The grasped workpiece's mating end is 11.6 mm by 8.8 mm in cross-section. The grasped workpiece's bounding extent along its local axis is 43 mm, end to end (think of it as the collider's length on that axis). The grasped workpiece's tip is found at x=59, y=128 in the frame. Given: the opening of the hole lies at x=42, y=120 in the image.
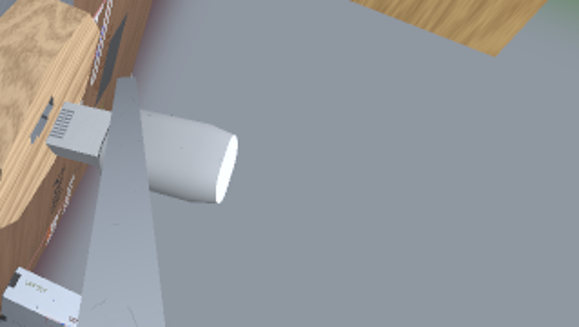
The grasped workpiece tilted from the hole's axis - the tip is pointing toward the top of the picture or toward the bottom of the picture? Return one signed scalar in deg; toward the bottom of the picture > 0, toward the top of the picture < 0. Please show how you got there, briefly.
Tip at x=59, y=128
30 mm back along its center line: x=173, y=155
If it were straight, that would be at x=172, y=177
The difference has a component of 19.4 px toward the top of the picture
At about 4.35 px/mm, that's 19.4 / 4.35 = 4.5 mm
Its rear end leans asin(4.5 / 30) = 9° that way, so its tip points toward the bottom of the picture
Answer: 9
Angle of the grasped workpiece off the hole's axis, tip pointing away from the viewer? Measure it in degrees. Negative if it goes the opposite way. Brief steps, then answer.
If it were straight, the grasped workpiece would be seen about 80° from end-on
It's seen about 61° from end-on
Its rear end leans 80 - 61 = 19° toward the viewer, so its tip points away from the viewer
Answer: 19
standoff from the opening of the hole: 4.6 mm
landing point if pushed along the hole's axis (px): x=42, y=120
